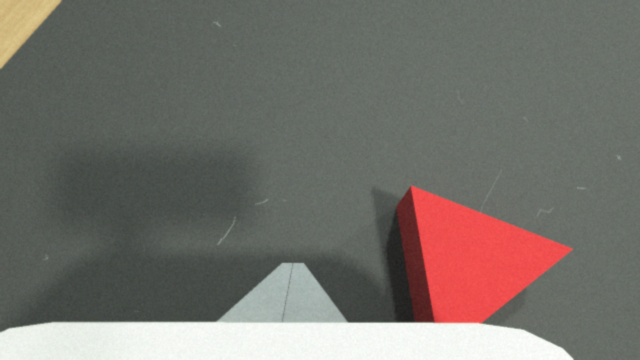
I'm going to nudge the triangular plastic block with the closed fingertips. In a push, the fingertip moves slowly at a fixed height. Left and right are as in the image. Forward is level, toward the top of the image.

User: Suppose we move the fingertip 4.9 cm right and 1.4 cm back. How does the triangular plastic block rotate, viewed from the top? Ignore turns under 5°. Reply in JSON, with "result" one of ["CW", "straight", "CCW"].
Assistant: {"result": "CCW"}

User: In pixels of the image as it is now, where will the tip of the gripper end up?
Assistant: (445, 320)

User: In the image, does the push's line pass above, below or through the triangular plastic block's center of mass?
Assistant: Below it
